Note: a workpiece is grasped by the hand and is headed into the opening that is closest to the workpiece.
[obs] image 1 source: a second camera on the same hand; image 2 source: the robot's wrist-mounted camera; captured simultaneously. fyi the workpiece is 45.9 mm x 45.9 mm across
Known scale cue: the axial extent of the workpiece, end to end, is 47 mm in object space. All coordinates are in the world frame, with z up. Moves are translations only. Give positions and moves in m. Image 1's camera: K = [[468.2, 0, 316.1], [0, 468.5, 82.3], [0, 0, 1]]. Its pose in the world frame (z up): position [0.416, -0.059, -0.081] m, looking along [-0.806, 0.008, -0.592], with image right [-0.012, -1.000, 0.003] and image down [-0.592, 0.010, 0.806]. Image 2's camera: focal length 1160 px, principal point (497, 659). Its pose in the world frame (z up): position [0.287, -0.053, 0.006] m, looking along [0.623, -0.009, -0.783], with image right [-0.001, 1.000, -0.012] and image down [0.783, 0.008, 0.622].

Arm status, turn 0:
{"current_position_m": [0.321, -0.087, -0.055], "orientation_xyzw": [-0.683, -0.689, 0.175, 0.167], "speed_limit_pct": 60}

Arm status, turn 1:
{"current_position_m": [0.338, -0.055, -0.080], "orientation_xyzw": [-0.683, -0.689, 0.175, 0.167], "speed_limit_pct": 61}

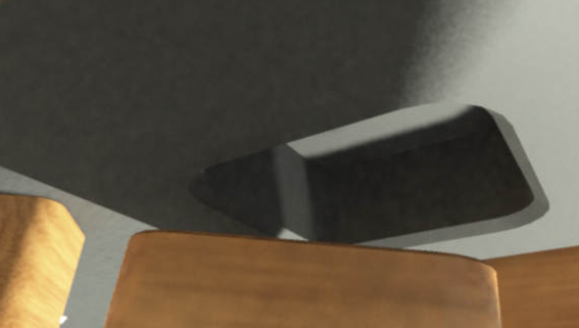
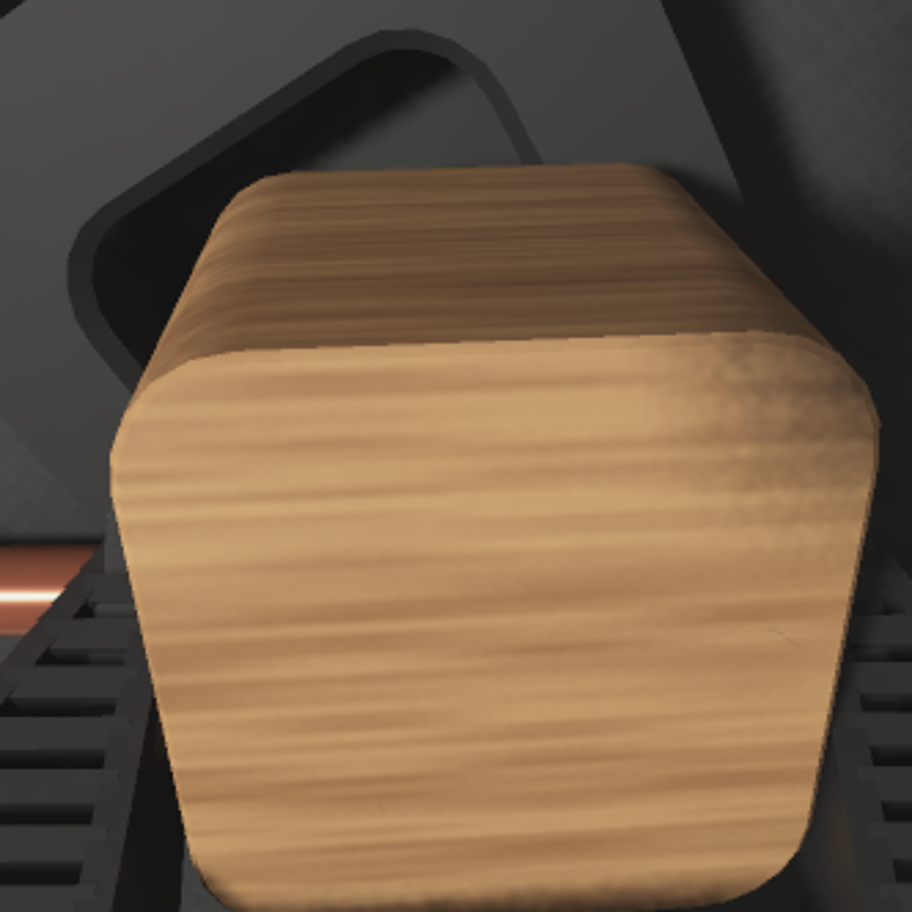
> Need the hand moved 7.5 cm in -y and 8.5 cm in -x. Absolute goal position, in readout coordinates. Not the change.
[0.253, -0.130, -0.080]
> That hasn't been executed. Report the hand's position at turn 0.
[0.321, -0.087, -0.055]
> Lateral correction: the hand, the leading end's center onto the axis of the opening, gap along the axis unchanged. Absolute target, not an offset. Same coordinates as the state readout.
[0.337, -0.066, -0.080]
